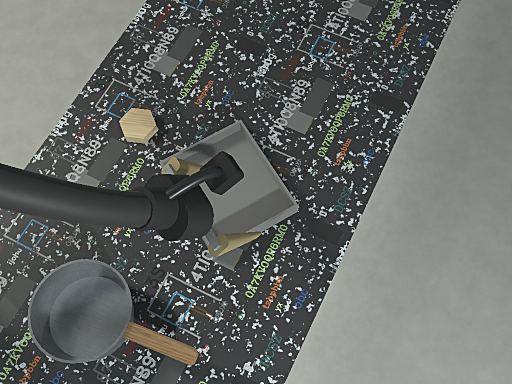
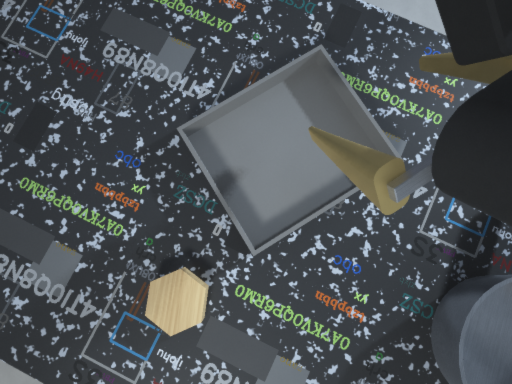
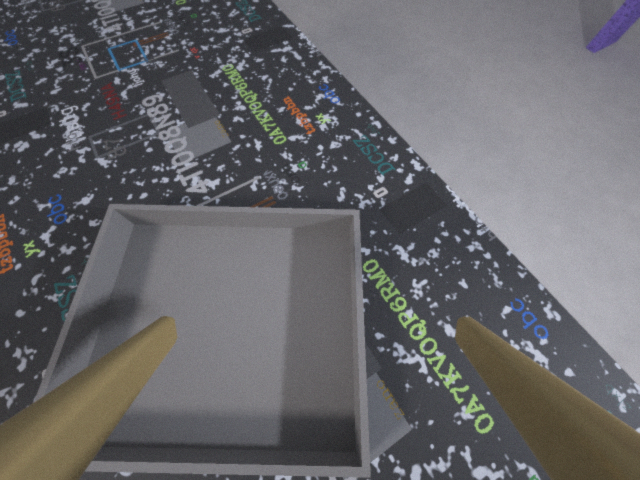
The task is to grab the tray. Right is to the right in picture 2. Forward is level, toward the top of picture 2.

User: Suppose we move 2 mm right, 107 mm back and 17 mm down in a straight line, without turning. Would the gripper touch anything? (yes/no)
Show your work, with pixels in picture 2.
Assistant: Path of the gripper's tip: (367, 97) to (369, 232)
Height above the table: 85 mm to 68 mm
Nothing is in the way.
Answer: no
